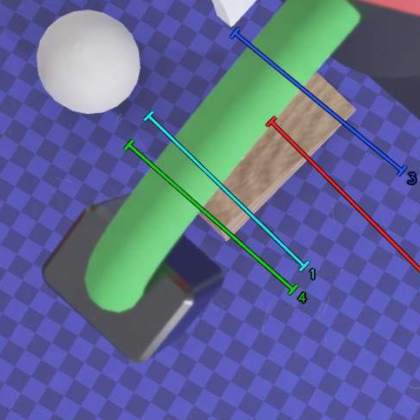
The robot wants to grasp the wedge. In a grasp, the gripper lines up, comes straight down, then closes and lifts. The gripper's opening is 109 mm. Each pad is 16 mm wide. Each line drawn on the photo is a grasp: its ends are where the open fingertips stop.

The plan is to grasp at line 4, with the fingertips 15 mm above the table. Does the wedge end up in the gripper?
Yes.
